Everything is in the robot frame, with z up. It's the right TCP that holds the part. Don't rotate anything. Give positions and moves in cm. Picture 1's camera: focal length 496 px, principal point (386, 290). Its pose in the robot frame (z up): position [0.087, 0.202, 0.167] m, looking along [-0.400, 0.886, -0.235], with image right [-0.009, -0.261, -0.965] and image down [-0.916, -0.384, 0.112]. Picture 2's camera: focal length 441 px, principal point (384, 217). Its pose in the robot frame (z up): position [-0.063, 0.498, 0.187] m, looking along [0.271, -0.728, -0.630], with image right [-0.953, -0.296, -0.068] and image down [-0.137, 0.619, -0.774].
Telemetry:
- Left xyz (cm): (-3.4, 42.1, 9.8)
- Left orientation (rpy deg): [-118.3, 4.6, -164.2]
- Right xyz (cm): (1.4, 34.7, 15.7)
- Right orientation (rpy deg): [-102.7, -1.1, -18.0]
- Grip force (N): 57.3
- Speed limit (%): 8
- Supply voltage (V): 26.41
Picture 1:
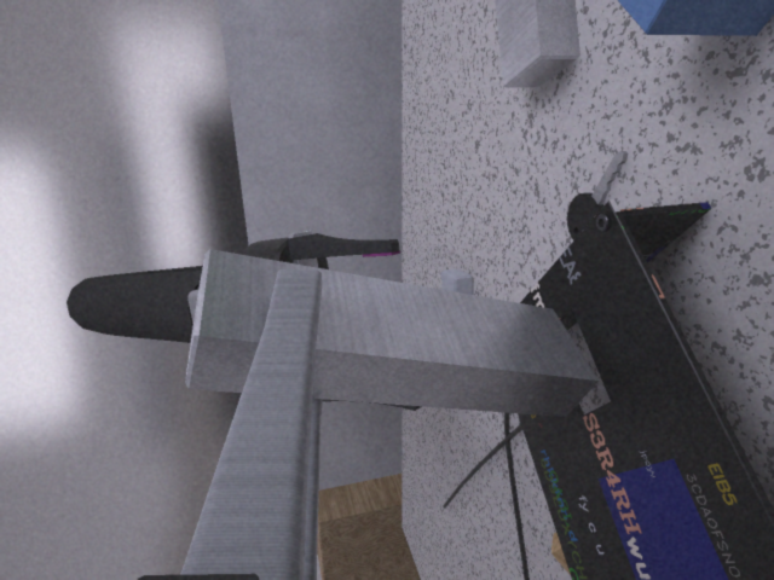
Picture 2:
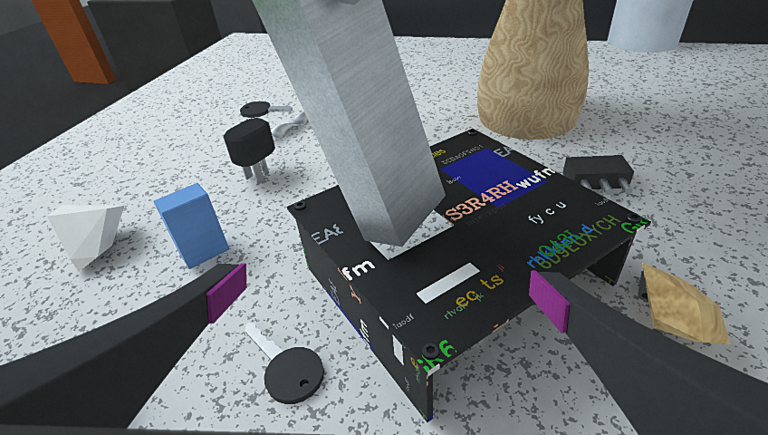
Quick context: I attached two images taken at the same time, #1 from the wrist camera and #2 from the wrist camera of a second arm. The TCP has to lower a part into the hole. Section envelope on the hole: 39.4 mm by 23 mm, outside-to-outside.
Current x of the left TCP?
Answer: -3.4
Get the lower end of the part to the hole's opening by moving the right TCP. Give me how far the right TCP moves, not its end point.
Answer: (-0.1, -0.1, -0.6)
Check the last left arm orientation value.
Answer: [-118.3, 4.6, -164.2]
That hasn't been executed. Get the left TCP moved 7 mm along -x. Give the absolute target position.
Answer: (-4.1, 42.1, 9.8)
